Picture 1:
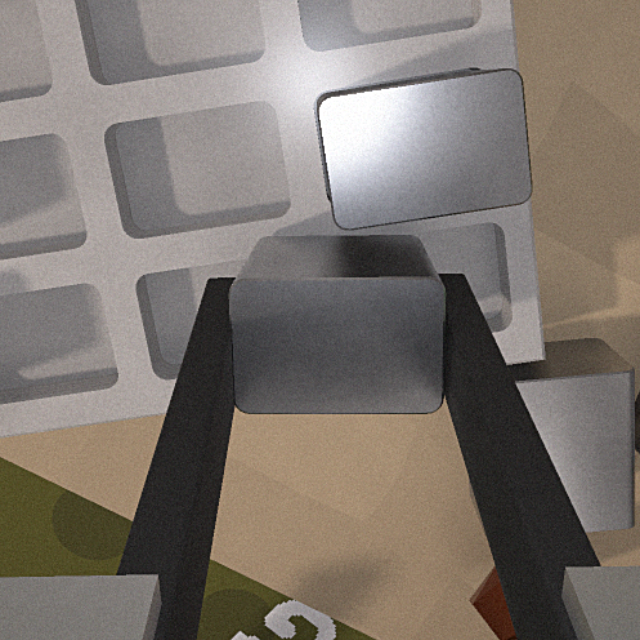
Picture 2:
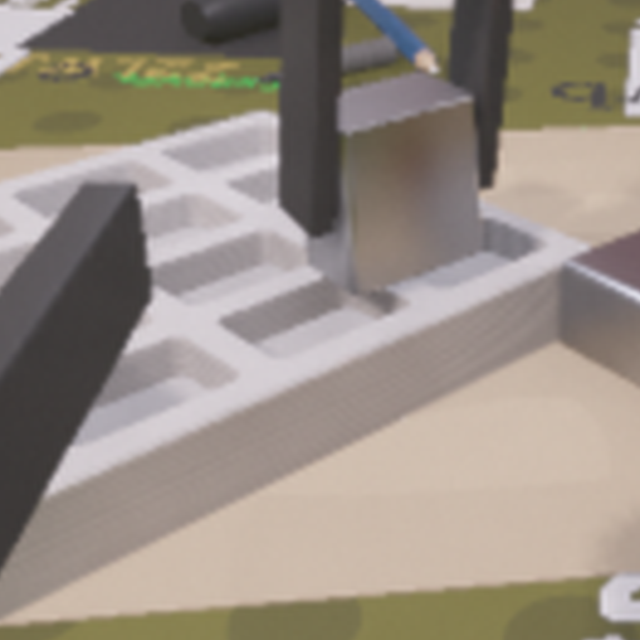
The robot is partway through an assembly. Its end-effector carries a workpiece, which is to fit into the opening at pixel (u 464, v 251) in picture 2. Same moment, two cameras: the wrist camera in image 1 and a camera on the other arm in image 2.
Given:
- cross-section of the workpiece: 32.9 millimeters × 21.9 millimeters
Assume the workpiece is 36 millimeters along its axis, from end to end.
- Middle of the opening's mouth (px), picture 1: [425, 288]
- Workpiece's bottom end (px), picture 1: [339, 289]
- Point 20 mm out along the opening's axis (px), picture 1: [441, 317]
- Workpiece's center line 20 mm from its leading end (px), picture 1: [338, 317]
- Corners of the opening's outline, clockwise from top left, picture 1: [334, 245], [503, 220], [513, 329], [350, 353]
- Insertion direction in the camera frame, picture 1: [0.00, -0.22, 0.97]
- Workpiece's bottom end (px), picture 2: [395, 257]
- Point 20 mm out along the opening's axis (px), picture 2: [464, 169]
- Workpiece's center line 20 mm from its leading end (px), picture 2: [388, 172]
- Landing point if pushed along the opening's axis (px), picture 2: [395, 270]
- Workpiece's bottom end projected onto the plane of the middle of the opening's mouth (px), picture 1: [338, 285]
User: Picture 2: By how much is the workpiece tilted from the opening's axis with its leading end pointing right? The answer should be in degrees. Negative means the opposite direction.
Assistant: 2
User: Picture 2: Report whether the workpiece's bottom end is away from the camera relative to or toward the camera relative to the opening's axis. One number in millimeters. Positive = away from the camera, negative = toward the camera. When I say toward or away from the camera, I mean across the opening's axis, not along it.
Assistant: -8.8
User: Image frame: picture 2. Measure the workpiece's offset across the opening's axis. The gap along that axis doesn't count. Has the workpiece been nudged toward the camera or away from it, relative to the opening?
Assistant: Toward it
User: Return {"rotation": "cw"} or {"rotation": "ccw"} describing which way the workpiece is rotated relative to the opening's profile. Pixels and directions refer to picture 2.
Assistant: {"rotation": "cw"}
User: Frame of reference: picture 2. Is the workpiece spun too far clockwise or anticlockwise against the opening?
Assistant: clockwise
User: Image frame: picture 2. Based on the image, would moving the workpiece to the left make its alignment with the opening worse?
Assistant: Yes
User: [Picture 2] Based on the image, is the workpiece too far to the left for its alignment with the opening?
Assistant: Yes
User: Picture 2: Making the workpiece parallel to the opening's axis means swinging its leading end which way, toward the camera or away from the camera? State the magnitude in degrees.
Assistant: 0°
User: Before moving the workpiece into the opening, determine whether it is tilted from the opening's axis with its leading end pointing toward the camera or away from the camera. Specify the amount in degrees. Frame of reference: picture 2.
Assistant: 0°
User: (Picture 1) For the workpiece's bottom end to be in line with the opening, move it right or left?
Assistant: Right
